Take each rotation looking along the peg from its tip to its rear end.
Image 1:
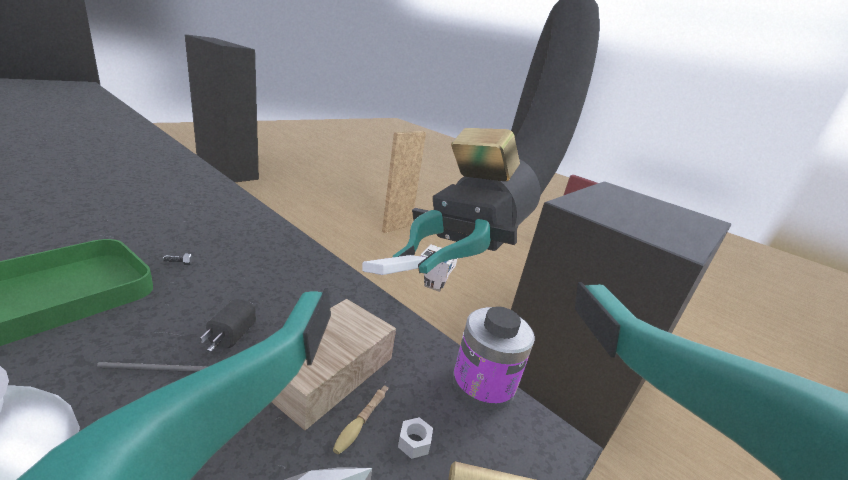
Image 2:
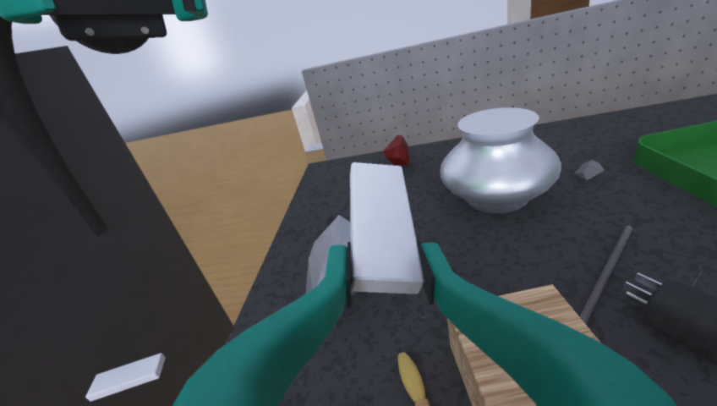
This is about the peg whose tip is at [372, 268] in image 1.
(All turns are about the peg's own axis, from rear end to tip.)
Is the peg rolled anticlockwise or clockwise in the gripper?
Anticlockwise
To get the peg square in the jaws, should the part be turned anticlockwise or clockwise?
Clockwise
